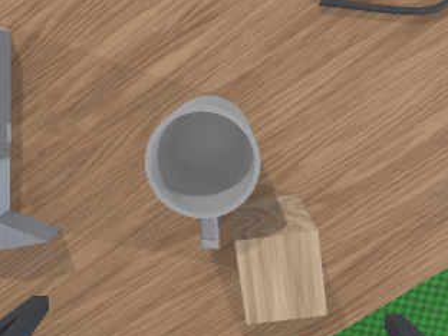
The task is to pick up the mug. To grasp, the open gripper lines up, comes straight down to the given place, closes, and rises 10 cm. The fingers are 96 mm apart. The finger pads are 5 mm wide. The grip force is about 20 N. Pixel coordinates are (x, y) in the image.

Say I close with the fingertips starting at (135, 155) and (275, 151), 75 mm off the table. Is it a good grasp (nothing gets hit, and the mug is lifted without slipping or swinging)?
Yes
